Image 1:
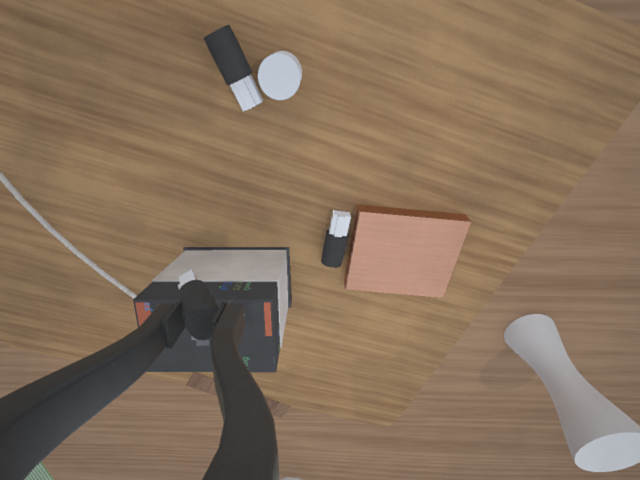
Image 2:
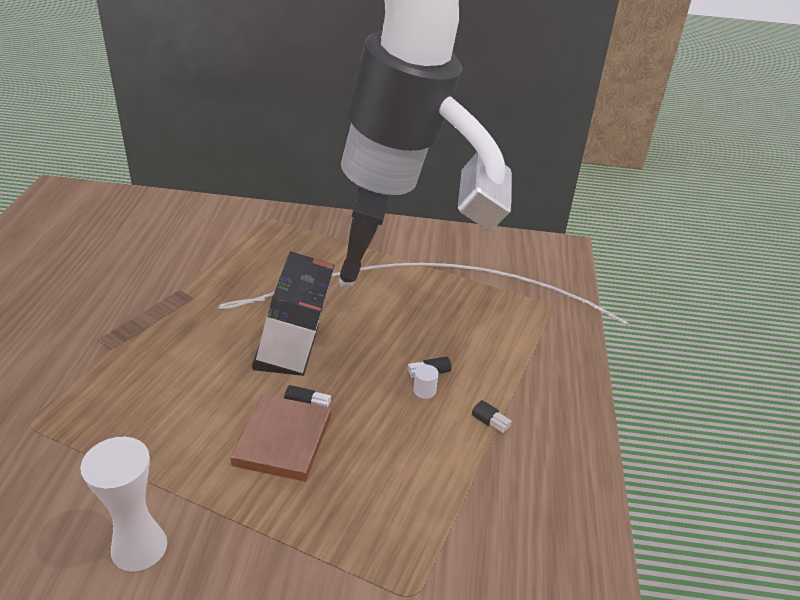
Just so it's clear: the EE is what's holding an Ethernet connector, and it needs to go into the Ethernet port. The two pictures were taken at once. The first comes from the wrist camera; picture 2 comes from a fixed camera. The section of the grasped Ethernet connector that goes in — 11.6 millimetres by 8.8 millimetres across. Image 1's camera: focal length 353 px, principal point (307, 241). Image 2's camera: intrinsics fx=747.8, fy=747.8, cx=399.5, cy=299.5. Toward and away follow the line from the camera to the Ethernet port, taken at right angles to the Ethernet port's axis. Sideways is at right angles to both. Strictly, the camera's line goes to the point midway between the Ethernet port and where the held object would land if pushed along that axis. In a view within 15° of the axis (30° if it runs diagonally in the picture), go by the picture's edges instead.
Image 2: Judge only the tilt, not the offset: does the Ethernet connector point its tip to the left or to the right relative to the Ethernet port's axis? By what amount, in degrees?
right, 1°
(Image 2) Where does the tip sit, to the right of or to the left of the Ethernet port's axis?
right
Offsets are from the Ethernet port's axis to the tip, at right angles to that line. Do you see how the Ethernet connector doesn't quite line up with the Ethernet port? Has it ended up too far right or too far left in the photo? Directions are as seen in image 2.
It's ended up too far right.
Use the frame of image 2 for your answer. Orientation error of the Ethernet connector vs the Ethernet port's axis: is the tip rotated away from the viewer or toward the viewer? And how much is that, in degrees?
away, 26°
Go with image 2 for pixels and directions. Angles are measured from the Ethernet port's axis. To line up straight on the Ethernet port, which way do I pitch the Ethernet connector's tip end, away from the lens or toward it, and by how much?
Toward the lens, 26°
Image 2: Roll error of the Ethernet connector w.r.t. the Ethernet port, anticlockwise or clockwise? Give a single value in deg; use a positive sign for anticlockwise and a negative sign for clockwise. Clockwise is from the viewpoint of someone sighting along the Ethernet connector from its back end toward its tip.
+23
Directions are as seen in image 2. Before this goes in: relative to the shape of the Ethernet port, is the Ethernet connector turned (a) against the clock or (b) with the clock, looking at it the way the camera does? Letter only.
a
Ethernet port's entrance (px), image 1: (201, 335)
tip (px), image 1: (191, 282)
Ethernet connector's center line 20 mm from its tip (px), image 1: (197, 300)
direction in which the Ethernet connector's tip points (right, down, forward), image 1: [-0.41, -0.28, 0.87]
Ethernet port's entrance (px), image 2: (307, 279)
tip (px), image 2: (346, 283)
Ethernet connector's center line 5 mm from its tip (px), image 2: (346, 280)
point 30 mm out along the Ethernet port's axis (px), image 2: (314, 253)
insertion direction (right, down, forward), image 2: [-0.29, 0.73, 0.61]
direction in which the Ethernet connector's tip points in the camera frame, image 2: [-0.21, 0.40, 0.89]
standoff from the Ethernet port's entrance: 10 mm
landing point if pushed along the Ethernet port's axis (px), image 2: (343, 291)
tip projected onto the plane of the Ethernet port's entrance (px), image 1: (198, 274)
